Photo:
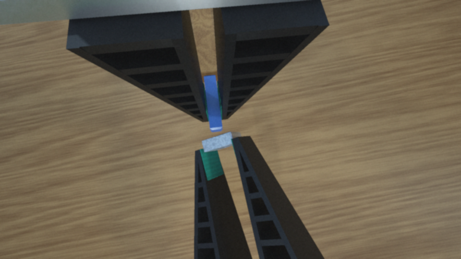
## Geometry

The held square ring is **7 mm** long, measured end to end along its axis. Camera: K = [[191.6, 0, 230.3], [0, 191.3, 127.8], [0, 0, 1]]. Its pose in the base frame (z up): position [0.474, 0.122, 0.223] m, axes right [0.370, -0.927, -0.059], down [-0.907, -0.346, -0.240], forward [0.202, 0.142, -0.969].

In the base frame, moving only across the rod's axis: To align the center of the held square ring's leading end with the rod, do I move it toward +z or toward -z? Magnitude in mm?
Can't tell exactly from this view: somewhere between 6.0 mm -z and 4.0 mm +z. I'd look again from closer, or from another side.

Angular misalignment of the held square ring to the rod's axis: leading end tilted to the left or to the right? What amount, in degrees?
Left, 8°

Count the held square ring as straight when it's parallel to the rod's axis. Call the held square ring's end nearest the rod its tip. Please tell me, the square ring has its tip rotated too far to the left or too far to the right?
Too far to the left.

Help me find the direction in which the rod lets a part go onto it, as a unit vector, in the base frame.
[0.87, 0.50, -0.01]

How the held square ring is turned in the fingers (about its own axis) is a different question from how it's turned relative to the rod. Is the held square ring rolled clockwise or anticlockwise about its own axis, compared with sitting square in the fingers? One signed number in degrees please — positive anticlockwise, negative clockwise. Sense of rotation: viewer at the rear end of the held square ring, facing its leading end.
-8

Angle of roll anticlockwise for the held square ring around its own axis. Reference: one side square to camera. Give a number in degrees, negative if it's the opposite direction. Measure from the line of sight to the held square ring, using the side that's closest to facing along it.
22

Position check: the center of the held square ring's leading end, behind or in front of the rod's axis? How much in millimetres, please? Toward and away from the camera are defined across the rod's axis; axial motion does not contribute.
Unclear from this view: probably between 8.0 mm in front and 2.0 mm behind. I'd look again from closer, or from another side.

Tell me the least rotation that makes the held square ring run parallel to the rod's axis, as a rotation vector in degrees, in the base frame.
[-4, 6, -7]

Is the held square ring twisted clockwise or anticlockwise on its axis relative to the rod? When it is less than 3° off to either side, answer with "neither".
Anticlockwise

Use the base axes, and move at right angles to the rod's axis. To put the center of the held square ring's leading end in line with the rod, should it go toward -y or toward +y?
+y

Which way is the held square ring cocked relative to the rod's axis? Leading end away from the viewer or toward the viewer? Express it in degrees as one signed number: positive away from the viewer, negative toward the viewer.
-6

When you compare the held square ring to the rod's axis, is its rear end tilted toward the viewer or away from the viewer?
Away
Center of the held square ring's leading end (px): (221,136)
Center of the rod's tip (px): (216,130)
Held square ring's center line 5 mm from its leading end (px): (223,144)
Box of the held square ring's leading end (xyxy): [200, 131, 240, 140]
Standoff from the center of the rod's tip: 4.3 mm
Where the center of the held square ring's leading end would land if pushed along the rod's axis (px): (220,129)
